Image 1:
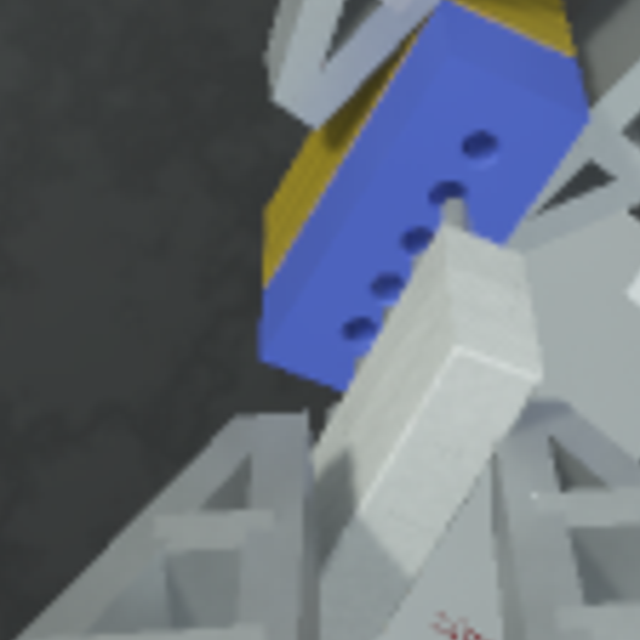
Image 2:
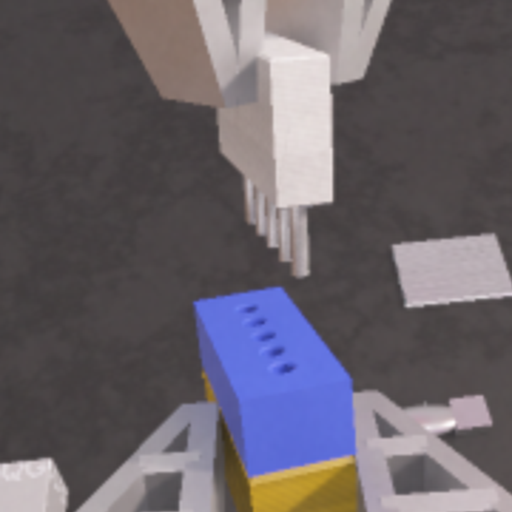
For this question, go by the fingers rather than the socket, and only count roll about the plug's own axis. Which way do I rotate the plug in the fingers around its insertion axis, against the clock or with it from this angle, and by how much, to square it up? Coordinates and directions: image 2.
Against the clock, 28°

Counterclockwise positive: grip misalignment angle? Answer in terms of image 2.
-28°

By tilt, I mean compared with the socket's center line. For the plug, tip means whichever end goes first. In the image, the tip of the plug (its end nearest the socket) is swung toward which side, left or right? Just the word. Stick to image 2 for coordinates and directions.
left

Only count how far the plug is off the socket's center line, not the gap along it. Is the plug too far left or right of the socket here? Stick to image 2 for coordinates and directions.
right

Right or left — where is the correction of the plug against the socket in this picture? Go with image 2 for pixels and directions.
Left

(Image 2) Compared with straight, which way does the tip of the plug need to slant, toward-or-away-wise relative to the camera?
Toward the camera

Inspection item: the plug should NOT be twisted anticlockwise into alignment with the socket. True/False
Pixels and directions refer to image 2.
True

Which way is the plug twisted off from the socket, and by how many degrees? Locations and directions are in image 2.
Counterclockwise, 2°

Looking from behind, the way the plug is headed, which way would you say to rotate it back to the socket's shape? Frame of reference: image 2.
Clockwise.
